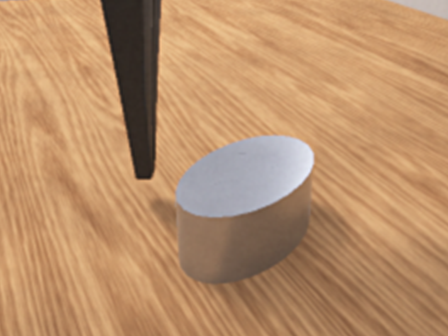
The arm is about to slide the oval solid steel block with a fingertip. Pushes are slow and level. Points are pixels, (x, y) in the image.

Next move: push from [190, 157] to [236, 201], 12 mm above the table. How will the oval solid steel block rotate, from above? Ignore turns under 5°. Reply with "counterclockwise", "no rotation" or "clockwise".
no rotation
